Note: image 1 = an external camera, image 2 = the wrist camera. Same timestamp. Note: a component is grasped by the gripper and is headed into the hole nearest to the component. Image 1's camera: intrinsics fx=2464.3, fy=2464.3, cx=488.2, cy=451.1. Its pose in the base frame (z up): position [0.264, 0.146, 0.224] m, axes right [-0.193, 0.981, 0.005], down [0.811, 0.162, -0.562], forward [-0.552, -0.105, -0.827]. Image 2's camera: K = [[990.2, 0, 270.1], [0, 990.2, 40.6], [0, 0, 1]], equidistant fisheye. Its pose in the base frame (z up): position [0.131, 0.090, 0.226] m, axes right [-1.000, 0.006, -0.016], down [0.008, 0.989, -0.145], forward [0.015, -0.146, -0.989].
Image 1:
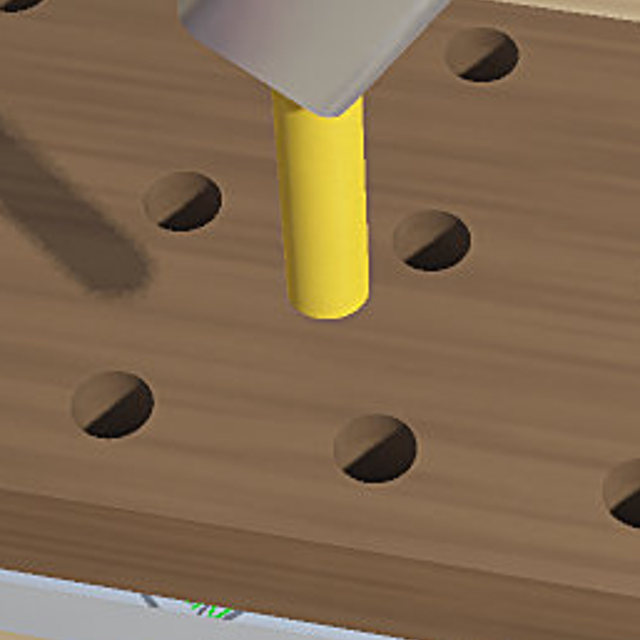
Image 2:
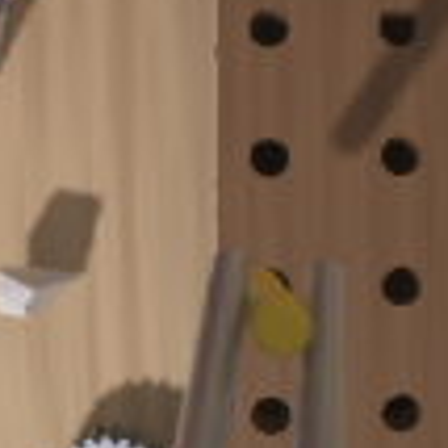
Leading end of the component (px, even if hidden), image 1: (328, 296)
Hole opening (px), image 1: (375, 448)
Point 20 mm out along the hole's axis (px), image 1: (367, 322)
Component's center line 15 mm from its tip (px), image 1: (321, 173)
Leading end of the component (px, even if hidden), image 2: (257, 287)
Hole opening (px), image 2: (270, 288)
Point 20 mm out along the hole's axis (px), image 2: (268, 300)
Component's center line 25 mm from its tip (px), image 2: (266, 302)
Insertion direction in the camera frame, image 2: [0.02, 0.15, 0.99]
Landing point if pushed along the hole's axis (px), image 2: (261, 274)
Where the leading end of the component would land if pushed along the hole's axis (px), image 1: (341, 458)
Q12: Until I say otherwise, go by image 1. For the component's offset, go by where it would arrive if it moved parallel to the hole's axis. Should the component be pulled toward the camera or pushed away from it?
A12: pushed
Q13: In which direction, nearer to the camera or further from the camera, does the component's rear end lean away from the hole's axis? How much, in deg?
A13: Further, 5°
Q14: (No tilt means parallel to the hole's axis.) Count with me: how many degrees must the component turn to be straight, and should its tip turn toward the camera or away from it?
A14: 5 degrees, away from the camera.
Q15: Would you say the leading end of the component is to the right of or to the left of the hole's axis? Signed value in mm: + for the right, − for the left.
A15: -3.3
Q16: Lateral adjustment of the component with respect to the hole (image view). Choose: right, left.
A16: Right
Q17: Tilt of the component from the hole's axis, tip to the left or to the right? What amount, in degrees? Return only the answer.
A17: Left, 1°
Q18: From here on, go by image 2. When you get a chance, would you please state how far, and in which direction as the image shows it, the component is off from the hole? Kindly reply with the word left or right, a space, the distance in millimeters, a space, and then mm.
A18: left 1.8 mm
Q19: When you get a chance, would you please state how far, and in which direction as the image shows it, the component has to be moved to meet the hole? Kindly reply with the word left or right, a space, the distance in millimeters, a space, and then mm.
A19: right 1.8 mm
